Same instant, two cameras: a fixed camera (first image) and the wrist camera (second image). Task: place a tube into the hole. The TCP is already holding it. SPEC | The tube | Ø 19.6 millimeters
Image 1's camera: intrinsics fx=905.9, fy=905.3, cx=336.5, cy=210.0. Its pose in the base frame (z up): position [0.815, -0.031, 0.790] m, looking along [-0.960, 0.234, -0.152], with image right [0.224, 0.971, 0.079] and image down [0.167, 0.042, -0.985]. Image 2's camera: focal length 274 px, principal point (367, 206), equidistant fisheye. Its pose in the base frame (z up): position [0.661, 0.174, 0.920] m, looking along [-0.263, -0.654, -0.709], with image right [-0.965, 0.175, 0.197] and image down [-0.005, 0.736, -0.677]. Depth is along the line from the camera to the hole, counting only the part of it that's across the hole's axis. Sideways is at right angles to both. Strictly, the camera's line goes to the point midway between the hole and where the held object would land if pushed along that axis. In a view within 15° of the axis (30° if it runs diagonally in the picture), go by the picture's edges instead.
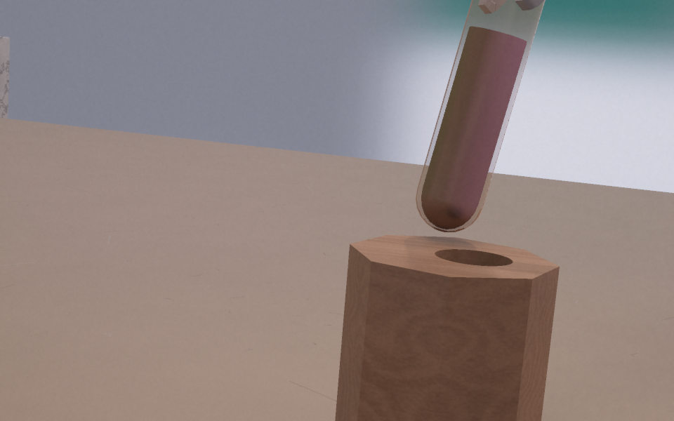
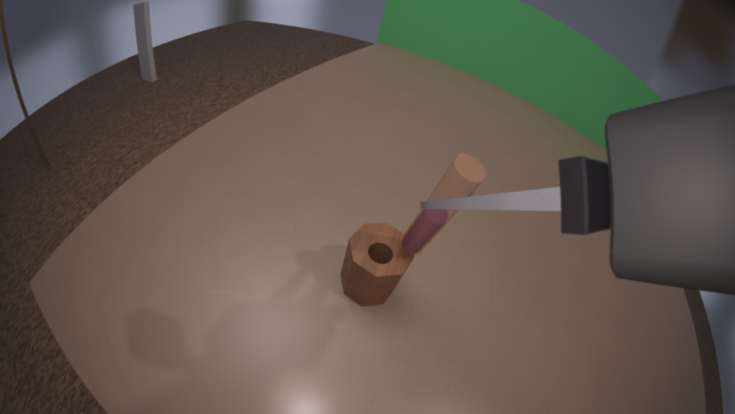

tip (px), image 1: (440, 230)
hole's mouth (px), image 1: (473, 257)
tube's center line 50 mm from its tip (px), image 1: (490, 61)
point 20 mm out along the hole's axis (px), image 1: (481, 182)
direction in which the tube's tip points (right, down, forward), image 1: [-0.27, 0.95, 0.13]
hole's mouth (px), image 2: (380, 252)
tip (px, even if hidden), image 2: (408, 248)
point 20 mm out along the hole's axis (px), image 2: (387, 238)
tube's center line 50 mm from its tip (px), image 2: (432, 218)
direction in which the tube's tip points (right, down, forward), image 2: [-0.20, 0.53, 0.83]
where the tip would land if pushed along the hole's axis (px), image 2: (407, 250)
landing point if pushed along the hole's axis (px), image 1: (439, 239)
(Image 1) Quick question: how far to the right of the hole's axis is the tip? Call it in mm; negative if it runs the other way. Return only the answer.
-9.8
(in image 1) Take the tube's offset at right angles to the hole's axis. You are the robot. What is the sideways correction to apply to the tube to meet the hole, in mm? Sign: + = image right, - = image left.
+9.8 mm
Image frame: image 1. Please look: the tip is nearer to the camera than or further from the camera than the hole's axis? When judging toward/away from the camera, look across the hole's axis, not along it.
further
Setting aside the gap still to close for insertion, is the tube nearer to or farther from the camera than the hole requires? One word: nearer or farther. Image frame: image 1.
farther
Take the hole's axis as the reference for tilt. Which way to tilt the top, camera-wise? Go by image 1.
Toward the camera.
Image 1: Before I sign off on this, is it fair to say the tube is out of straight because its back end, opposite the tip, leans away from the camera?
Yes
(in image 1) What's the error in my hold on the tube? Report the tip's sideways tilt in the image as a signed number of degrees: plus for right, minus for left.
-11°
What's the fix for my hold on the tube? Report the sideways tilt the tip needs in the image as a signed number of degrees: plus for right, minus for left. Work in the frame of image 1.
11°
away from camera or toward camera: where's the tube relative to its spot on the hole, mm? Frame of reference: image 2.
away from camera, 14.5 mm
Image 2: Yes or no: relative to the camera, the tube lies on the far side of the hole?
Yes
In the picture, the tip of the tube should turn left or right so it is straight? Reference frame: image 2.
right
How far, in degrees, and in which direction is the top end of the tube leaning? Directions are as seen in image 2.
5° to the right
